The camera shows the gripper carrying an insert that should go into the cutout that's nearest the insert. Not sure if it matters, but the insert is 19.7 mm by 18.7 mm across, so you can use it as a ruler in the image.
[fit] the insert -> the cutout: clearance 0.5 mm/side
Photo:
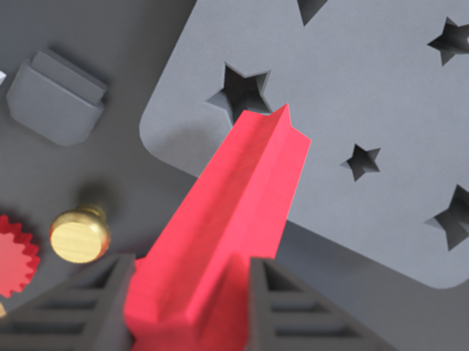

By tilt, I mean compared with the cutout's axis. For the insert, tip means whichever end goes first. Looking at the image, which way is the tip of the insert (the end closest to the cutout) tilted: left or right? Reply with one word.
right

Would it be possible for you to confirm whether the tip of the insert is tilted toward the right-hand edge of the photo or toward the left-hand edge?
It is tilted toward the right-hand edge.

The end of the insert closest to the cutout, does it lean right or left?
It leans right.

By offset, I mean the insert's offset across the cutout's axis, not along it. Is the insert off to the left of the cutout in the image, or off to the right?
It's off to the right.

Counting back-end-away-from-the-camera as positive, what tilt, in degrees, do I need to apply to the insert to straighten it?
-2 degrees

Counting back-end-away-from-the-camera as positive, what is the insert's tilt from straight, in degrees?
2 degrees

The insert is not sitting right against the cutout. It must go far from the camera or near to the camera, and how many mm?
Near to the camera, by 5.5 mm.

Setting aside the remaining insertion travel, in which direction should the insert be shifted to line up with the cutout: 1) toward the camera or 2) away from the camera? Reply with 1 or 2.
1

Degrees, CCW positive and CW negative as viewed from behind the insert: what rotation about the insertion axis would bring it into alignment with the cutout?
-27°
